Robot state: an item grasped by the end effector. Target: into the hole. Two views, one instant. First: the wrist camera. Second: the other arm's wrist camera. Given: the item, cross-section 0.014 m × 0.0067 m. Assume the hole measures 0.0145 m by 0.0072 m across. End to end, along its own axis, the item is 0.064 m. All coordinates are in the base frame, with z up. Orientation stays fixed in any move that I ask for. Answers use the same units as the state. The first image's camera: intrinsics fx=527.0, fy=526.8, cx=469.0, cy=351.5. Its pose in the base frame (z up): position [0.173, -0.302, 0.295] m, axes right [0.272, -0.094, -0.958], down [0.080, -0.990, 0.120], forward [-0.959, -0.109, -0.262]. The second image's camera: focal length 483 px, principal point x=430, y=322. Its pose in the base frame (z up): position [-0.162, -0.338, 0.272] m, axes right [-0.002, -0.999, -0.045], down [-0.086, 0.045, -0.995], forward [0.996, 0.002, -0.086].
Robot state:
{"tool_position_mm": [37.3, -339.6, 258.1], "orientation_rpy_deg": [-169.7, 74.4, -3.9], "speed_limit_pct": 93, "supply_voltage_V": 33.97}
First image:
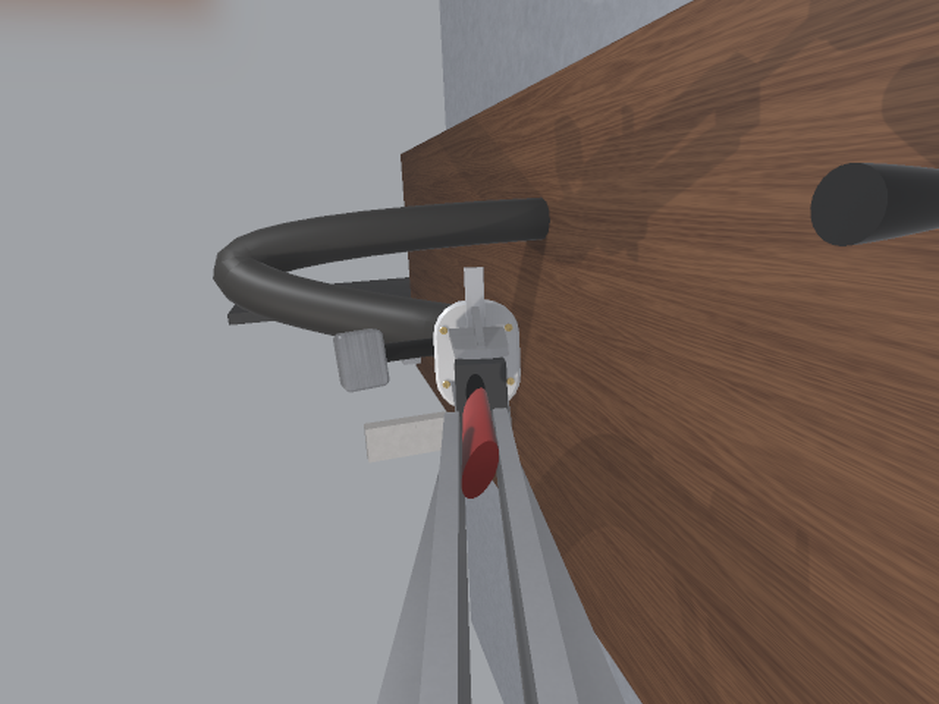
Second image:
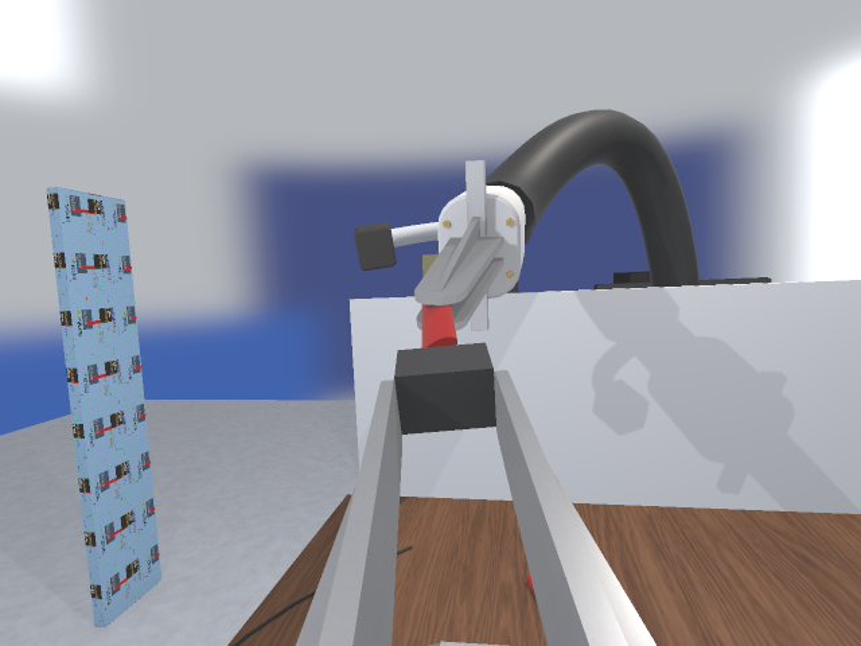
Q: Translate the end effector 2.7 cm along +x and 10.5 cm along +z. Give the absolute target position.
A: [64.3, -339.6, 363.1]

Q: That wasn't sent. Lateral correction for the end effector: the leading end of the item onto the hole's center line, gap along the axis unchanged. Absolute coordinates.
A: [37.5, -337.5, 257.4]
